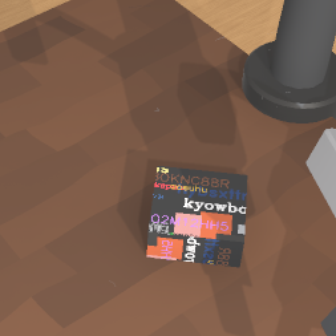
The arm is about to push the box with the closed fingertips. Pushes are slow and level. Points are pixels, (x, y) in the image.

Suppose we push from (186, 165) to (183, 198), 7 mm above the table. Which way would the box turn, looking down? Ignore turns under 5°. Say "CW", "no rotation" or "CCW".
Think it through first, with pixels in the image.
In the image, it goes mostly down.
The center of mass is at (197, 215). Projected to the push's height, it's at (196, 222).
The push's line passes left of the center of mass.
Pushing down, left of the center of mass, turns it counterclockwise.
Answer: CCW
